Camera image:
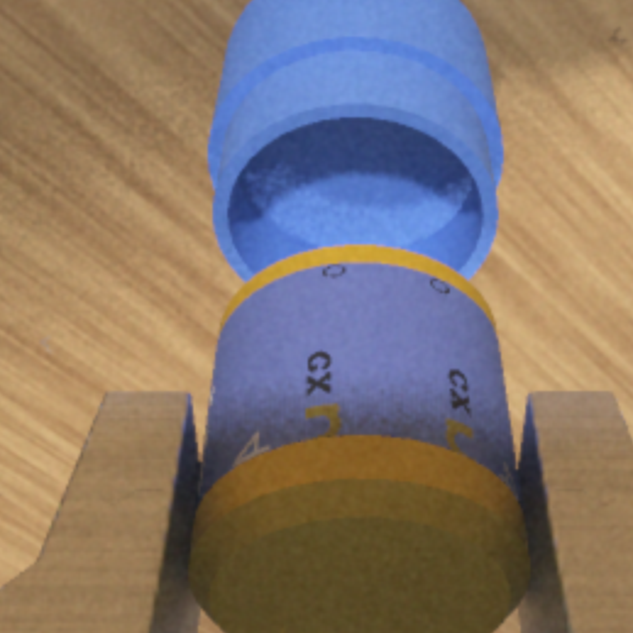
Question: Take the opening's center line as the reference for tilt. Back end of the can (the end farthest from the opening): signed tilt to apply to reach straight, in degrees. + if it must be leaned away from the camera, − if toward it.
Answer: -2.2°
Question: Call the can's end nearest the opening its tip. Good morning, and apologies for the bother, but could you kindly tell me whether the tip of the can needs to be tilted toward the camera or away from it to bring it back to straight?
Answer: Away
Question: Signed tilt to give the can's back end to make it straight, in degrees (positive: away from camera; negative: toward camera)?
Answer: -2.2°
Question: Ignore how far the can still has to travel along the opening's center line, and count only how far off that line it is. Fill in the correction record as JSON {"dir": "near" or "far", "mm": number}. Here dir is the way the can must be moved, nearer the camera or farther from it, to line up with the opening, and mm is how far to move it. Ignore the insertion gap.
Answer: {"dir": "far", "mm": 4.2}
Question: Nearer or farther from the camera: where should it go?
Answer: farther
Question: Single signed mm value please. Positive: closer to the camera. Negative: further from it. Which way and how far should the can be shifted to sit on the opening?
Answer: -4.2
